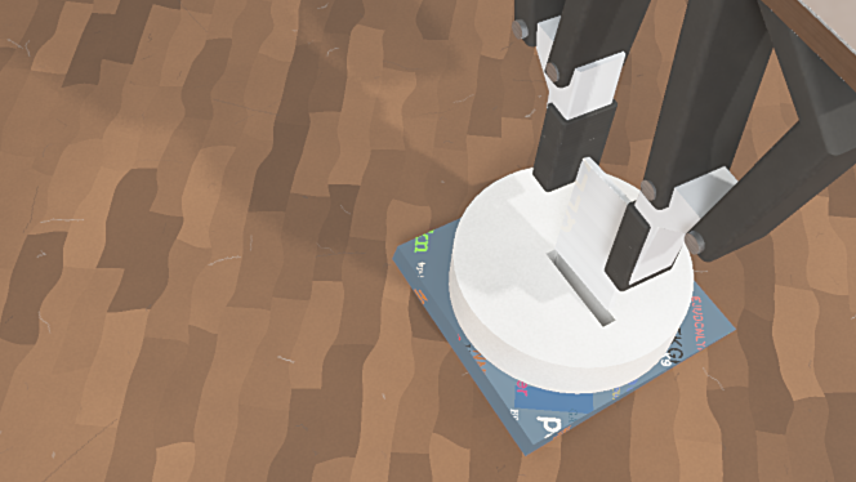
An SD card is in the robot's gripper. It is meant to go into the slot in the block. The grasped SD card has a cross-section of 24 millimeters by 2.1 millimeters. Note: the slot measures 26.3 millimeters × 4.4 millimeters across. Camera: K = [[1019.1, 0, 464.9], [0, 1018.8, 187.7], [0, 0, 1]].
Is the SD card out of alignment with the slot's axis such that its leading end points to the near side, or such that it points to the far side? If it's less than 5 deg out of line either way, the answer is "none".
near side
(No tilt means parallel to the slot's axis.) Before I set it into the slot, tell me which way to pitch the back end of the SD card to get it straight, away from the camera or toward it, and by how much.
Toward the camera by 12°
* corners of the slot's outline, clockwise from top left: (545, 253), (558, 247), (616, 320), (602, 327)
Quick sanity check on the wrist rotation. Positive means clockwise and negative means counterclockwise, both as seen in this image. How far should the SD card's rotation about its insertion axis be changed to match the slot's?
-2°
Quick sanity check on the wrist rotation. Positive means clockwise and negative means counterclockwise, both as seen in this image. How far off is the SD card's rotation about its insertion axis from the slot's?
2°
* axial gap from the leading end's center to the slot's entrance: 4 mm
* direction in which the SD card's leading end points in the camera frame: [-0.17, 0.74, 0.65]
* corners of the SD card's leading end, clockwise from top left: (554, 248), (560, 246), (613, 308), (606, 310)
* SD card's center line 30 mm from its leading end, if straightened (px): (606, 209)
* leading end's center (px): (583, 277)
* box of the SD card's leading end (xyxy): [554, 246, 613, 310]
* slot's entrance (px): (580, 286)
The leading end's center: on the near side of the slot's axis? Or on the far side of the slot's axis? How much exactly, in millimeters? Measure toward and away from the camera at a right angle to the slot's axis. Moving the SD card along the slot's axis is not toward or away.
0 mm
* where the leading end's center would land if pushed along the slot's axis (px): (580, 286)
